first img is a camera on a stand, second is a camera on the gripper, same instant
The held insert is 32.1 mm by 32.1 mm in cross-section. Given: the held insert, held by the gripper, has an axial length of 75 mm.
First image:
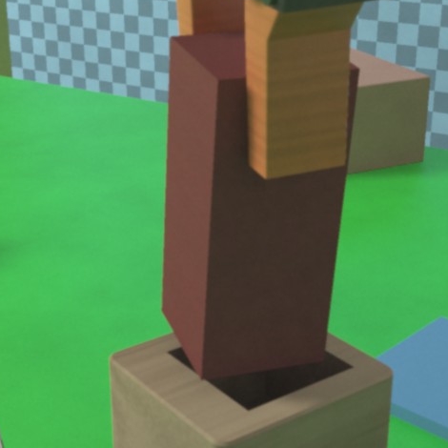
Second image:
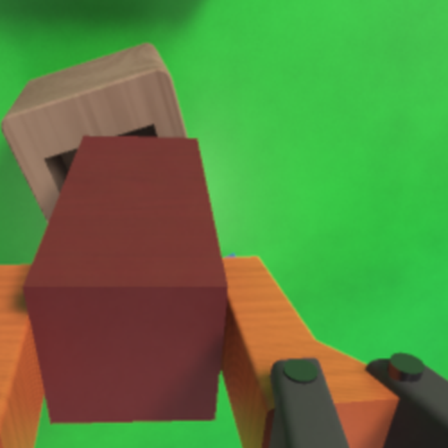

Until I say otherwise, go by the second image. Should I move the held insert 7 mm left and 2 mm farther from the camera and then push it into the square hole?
Not yet. Tilt the held insert's back end 5° right, pivoting on its tip. Roll it 17° counterclockwise, as seen from its back end. Then make that move, and slide it straight in.
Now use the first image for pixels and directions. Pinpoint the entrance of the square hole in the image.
[258, 359]
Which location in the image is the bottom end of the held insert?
[239, 335]
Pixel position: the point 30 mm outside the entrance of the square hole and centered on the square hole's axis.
[260, 250]
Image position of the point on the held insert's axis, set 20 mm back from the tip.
[244, 266]
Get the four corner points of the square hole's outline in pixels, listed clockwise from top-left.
[166, 351], [267, 315], [354, 367], [248, 411]
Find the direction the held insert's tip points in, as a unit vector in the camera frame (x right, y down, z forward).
[-0.01, 0.89, 0.46]
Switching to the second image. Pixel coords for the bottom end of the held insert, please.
[142, 190]
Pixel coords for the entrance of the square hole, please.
[118, 193]
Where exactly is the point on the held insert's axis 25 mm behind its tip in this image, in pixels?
[139, 229]
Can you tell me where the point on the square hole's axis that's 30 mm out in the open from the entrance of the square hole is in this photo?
[120, 238]
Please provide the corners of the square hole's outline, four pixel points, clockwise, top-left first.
[43, 158], [153, 123], [184, 224], [87, 254]
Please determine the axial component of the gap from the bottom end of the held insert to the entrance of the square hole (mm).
4
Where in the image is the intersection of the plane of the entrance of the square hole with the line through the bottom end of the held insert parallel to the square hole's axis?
[141, 185]
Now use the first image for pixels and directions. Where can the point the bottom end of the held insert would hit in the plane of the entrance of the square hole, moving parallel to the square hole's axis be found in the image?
[239, 347]
